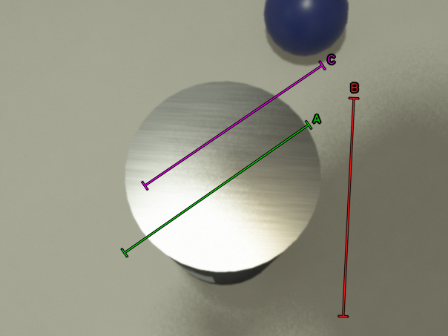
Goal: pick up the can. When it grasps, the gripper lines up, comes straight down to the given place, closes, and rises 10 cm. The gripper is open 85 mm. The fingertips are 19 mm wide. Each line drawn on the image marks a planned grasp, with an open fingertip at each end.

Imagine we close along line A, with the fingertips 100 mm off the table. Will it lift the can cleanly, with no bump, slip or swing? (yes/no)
yes
